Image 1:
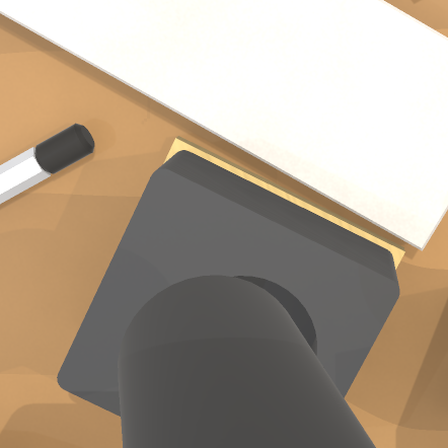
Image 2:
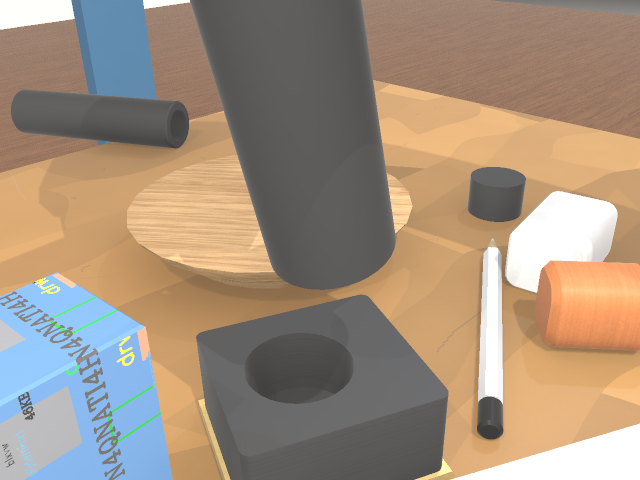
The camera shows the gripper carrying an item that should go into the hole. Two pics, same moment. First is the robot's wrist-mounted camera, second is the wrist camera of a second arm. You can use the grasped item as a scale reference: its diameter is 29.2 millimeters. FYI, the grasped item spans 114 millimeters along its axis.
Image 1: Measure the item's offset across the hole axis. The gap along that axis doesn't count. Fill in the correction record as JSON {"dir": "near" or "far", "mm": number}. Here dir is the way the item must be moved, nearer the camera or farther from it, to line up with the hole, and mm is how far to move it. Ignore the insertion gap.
{"dir": "far", "mm": 10.3}
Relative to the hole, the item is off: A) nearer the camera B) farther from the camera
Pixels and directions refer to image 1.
A
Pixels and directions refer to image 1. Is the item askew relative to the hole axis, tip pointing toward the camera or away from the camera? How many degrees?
away, 5 deg
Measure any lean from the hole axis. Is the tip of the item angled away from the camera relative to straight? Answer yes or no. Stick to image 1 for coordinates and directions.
yes
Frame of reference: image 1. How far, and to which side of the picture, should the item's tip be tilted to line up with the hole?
14° to the right
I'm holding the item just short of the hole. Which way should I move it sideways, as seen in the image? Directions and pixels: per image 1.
Right.
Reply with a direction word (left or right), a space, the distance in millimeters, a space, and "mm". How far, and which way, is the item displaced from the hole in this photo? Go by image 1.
left 4.6 mm
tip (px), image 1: [211, 364]
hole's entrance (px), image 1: [244, 346]
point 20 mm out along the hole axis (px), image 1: [233, 383]
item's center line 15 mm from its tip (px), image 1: [223, 400]
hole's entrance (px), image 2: [299, 365]
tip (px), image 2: [332, 245]
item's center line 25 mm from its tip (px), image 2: [311, 152]
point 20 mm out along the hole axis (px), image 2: [296, 302]
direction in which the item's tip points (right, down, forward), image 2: [0.18, 0.77, 0.62]
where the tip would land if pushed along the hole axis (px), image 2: [333, 381]
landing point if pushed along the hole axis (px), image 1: [237, 292]
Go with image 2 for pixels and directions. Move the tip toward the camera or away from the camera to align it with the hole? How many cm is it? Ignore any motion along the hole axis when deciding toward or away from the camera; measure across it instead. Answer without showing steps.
away, 0.69 cm
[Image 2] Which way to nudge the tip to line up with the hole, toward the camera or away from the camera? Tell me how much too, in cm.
away, 0.69 cm
